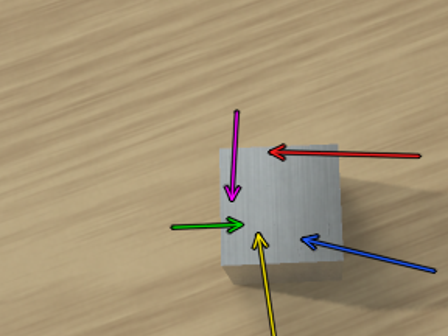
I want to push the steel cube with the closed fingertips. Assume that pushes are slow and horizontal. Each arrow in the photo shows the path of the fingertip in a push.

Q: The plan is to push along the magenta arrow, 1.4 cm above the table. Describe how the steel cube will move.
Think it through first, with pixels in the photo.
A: The push goes from [236, 111] to [231, 199].
In the photo, it goes mostly down.
The center of mass is at [283, 217].
The push's line passes left of the center of mass.
Pushing down, left of the center of mass, turns it counterclockwise.
Answer: It slides, and turns counterclockwise by about 40° (seen from above).
